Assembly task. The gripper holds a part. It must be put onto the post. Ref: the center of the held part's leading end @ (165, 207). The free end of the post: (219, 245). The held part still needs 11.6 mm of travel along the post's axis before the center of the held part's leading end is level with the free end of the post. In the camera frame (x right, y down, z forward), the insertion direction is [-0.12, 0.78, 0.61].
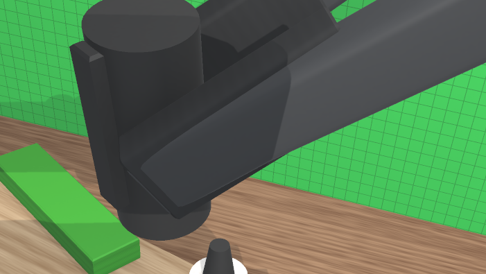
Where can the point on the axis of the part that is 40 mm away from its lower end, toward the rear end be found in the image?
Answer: (142, 29)
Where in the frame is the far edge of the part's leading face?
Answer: (166, 176)
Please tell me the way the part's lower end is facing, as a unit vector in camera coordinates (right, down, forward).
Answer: [-0.07, 0.72, 0.69]
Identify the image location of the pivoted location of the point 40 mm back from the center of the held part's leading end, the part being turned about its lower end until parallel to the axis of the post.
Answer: (159, 18)
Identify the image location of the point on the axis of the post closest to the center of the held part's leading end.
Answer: (221, 202)
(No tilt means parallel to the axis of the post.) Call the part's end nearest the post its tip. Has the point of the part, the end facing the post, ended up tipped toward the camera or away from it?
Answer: Away from it
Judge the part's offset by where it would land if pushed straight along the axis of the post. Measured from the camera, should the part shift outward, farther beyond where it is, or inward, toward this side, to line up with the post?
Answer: Outward
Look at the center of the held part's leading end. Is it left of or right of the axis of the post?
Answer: Left
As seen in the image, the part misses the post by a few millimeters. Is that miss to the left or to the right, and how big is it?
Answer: To the left, 11.0 mm
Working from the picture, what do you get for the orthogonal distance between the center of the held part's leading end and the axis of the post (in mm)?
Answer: 11.1 mm
